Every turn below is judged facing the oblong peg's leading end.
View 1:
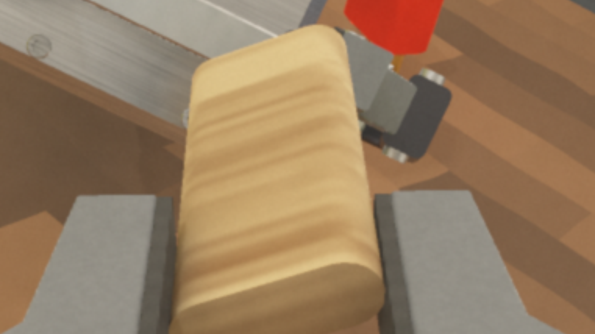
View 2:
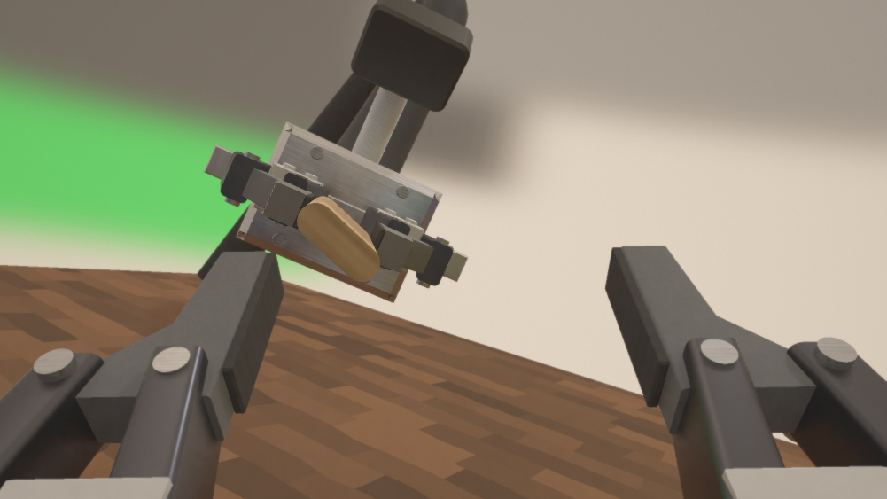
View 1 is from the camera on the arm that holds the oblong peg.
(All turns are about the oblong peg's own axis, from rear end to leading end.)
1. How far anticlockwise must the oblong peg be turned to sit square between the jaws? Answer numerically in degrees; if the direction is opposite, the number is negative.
+20
